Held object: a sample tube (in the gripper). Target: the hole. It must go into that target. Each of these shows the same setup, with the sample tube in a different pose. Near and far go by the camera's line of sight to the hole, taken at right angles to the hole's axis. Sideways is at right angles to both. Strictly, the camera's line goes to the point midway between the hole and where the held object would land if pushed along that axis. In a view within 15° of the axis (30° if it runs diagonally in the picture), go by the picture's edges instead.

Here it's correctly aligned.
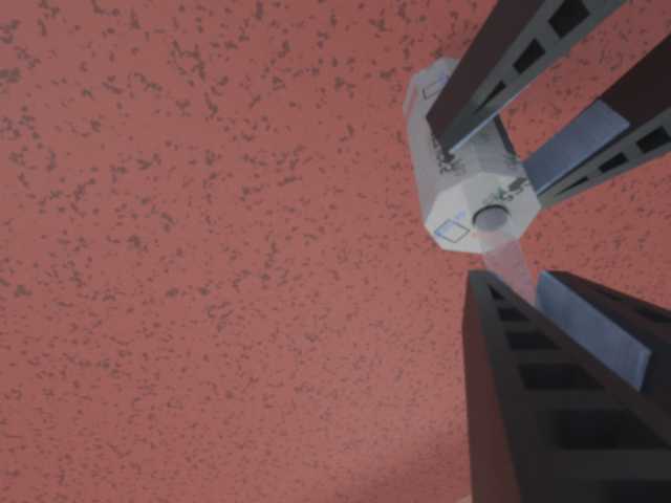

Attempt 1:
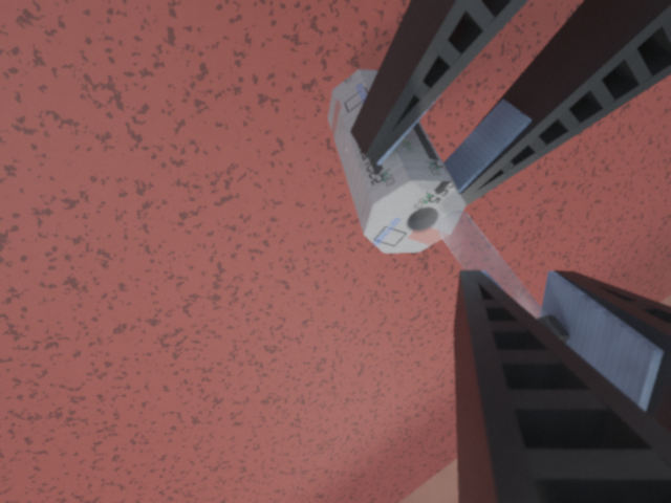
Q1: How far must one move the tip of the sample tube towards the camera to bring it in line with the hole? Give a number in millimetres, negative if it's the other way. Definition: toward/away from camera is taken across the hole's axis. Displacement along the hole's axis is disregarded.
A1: -4.5
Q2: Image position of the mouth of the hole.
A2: (423, 220)
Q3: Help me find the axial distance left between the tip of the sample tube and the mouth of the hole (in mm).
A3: 8.4 mm

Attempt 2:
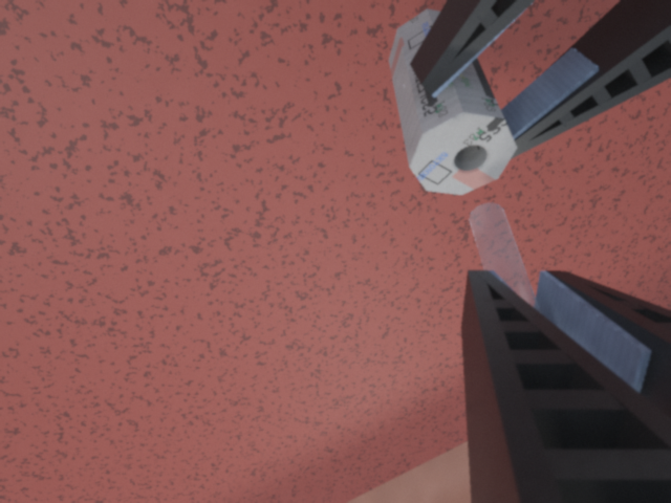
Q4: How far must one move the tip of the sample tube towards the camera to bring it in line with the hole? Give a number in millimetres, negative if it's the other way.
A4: 1.4
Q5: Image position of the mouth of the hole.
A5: (470, 159)
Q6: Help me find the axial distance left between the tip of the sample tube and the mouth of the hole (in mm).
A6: 19.6 mm
